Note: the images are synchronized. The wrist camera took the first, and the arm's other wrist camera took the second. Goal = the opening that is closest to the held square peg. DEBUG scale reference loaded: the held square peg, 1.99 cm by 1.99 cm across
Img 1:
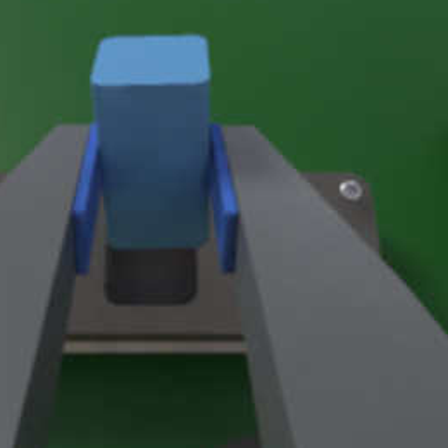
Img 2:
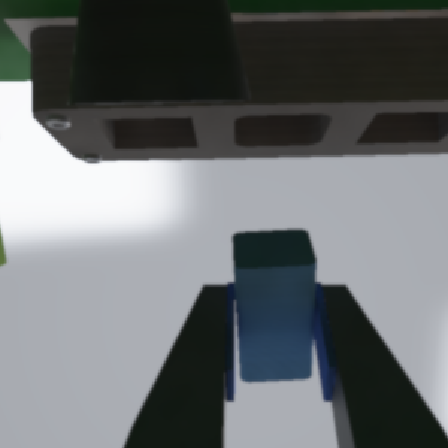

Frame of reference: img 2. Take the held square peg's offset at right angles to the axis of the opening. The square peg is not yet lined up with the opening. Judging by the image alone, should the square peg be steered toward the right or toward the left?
Toward the right
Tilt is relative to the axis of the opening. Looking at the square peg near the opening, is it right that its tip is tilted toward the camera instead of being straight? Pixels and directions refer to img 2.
Yes
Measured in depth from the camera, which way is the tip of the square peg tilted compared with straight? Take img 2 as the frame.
Toward the camera
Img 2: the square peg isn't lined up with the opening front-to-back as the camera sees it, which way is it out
back, away from the camera
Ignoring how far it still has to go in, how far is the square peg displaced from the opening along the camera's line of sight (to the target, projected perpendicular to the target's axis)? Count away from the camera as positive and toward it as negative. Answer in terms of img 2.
+2 mm
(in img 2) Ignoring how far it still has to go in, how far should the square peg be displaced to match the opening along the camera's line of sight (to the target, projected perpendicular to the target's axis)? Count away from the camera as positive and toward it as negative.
-2 mm
